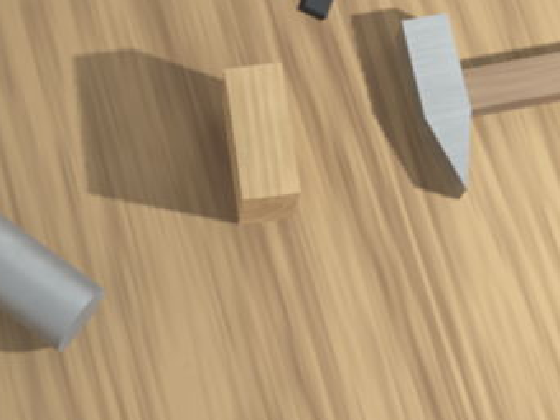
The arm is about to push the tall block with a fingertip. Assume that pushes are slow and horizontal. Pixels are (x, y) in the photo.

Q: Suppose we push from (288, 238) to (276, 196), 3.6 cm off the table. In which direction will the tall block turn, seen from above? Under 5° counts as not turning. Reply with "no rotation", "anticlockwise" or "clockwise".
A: no rotation
